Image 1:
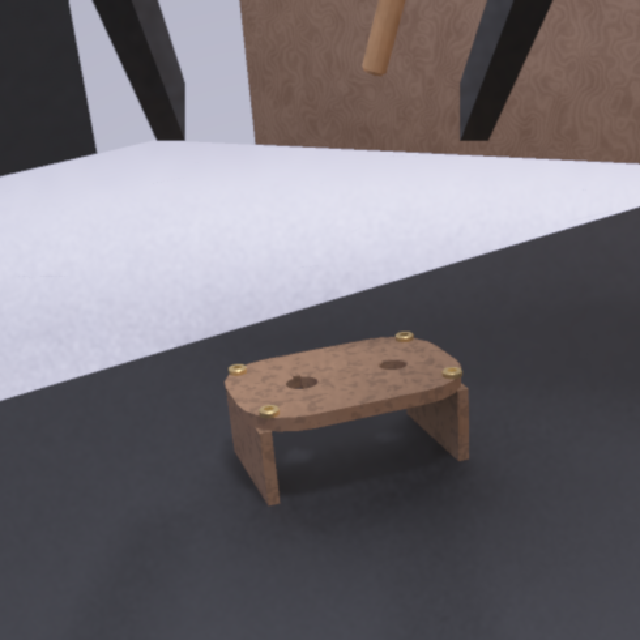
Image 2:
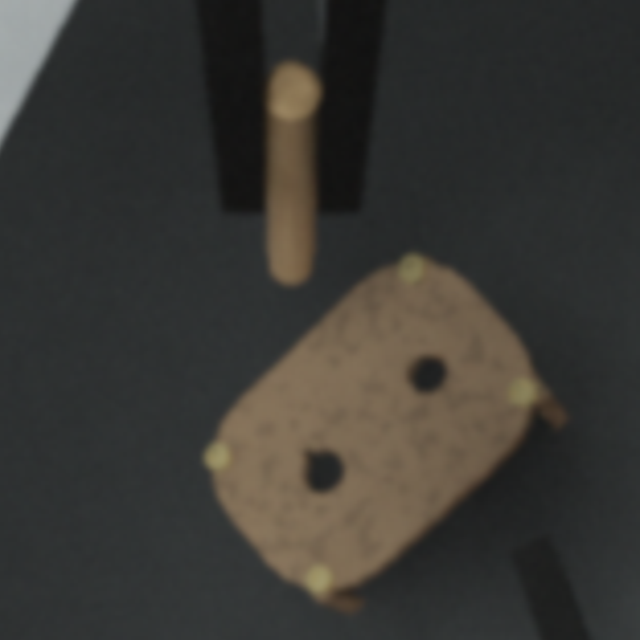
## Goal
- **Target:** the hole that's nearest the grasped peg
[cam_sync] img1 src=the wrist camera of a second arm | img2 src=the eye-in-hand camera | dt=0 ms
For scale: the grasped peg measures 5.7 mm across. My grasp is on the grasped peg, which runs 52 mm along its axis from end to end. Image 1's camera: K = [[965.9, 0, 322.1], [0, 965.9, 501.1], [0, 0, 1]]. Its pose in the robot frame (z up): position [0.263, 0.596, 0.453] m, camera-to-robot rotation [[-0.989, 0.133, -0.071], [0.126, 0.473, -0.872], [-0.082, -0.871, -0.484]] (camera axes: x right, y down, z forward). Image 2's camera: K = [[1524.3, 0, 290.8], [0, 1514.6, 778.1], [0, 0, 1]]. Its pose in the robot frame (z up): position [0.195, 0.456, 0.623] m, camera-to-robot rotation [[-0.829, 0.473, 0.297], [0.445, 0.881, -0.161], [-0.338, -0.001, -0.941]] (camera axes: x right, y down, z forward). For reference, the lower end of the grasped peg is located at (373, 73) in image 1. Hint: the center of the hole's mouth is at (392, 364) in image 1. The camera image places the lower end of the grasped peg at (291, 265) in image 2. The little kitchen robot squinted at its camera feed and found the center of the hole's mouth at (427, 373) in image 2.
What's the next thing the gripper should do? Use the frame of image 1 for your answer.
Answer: Tilt the grasped peg's tail end 18.7° left and 6.6° away from the camera, pivoting on its tip. Shift the grasped peg 1.2 mm right and 3.2 mm away from the camera. Then guide it straight in.
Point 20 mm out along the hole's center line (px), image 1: (389, 290)
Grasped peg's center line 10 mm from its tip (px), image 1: (385, 25)
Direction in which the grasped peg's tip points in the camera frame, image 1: [-0.24, 0.78, 0.57]
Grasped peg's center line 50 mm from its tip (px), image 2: (291, 98)
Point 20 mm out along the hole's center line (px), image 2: (396, 343)
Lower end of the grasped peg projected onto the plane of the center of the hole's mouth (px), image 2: (426, 392)
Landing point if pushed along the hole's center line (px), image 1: (388, 368)
